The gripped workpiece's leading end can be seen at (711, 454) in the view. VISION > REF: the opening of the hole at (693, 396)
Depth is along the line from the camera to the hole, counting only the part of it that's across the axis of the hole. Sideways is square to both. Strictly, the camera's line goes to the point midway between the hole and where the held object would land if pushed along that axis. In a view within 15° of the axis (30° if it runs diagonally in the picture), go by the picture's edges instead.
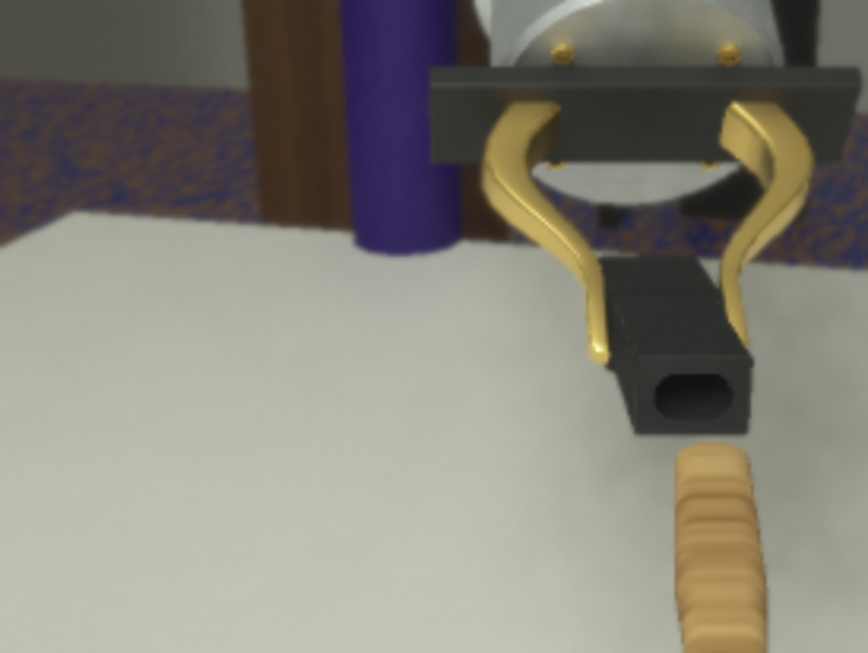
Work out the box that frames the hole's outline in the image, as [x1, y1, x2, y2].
[654, 373, 732, 419]
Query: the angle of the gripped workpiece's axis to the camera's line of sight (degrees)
23°
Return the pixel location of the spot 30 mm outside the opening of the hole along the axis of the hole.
(727, 470)
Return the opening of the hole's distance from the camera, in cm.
22.1 cm
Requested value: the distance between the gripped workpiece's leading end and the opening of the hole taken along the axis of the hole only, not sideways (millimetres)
12.3 mm
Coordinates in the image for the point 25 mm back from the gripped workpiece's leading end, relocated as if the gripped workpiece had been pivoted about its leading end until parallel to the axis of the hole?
(743, 525)
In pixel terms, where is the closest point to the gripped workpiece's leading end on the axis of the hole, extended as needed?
(706, 424)
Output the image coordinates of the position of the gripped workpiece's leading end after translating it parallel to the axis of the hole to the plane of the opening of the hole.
(698, 425)
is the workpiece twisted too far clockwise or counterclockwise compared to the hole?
counterclockwise
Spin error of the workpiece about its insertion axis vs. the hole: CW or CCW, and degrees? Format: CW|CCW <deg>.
CCW 5
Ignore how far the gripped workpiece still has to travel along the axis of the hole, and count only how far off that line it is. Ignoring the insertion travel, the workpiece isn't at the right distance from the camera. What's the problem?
It's too far from the camera.
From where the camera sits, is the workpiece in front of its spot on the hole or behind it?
behind
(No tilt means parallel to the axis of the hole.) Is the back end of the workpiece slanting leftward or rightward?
It slants leftward.
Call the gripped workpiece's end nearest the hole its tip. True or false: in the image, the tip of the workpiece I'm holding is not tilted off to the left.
True
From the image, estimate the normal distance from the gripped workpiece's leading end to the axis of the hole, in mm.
5.0 mm
